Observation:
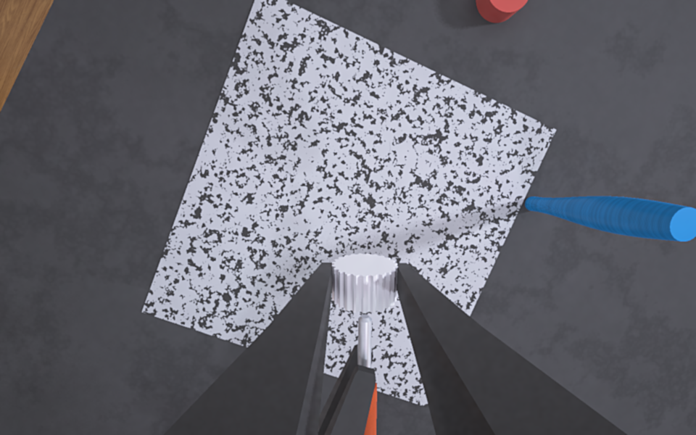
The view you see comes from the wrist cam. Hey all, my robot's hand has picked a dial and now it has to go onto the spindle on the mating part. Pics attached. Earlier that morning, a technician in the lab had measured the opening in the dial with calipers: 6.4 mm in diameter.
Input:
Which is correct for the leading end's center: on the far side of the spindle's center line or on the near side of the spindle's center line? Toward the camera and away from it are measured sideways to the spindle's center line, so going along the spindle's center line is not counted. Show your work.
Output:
Leading end at (364, 297), spindle at (365, 316)
Gap along the axis ≈ 10.5 mm
Pushed straight on, it lands at (363, 319)
Its miss has a component of 3.3 px to the near side
Scale that way ≈ 1.16 px/mm
Offset = 3.3 / 1.16 = 2.8 mm
Final answer: Near side
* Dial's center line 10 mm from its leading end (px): (364, 275)
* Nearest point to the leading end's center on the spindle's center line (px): (365, 294)
